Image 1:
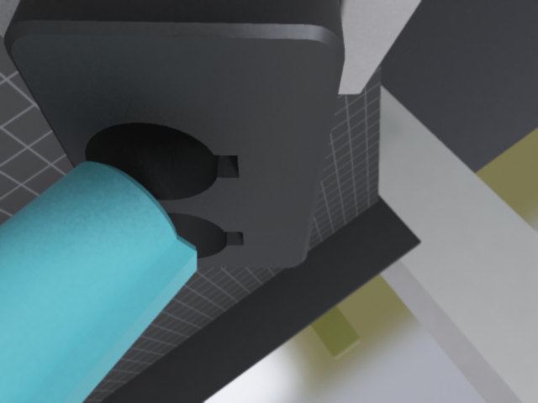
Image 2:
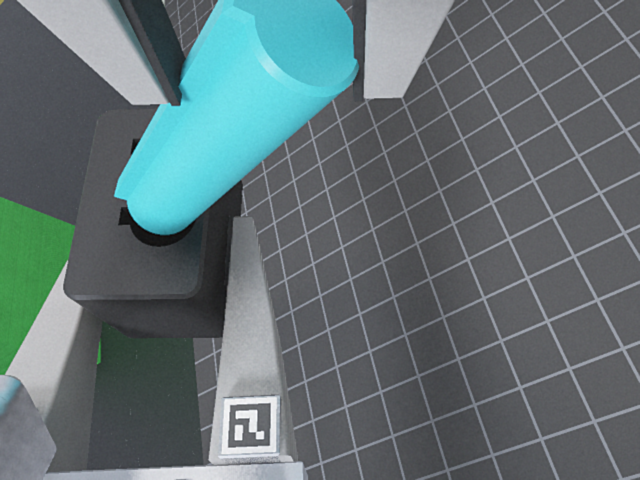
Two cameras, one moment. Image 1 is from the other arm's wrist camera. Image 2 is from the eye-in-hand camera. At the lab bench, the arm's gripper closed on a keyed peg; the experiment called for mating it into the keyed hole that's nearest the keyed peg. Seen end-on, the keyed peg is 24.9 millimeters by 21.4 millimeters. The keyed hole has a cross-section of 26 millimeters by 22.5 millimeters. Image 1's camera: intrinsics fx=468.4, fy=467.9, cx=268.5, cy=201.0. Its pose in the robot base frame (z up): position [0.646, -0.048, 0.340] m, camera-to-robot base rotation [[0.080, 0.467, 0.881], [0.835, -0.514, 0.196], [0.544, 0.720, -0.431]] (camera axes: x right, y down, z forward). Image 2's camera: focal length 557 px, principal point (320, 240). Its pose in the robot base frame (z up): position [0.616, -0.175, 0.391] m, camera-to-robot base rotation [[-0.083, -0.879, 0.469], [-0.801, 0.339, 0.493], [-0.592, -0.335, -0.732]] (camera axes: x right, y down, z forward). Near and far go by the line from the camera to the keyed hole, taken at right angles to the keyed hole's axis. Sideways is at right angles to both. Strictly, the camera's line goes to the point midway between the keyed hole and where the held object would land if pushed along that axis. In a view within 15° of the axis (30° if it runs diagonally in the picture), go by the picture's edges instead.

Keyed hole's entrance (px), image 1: (153, 165)
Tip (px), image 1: (131, 210)
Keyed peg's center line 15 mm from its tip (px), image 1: (59, 277)
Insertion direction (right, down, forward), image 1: [0.01, -0.85, 0.53]
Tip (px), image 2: (161, 202)
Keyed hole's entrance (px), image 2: (163, 215)
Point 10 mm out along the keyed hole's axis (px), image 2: (153, 201)
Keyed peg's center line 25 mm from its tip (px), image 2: (183, 177)
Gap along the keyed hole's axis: 9.0 mm
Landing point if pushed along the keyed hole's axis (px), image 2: (170, 215)
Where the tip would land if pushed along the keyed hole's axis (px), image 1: (139, 166)

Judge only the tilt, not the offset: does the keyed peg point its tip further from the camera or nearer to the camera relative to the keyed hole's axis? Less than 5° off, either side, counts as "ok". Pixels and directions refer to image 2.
Further

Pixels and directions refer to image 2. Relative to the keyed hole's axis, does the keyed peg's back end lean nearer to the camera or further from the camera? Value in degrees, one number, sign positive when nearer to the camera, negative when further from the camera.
27

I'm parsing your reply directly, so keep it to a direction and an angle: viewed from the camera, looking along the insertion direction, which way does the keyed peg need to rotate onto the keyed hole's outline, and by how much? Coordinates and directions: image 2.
counterclockwise 5°

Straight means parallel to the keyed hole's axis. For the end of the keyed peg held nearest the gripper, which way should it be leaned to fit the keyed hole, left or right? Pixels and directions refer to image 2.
left

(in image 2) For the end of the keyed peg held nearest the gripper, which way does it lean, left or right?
right

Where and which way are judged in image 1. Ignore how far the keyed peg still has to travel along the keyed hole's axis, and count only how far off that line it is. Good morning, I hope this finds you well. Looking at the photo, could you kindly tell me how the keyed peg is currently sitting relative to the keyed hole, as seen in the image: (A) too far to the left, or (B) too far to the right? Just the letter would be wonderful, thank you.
A

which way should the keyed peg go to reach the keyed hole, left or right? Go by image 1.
right
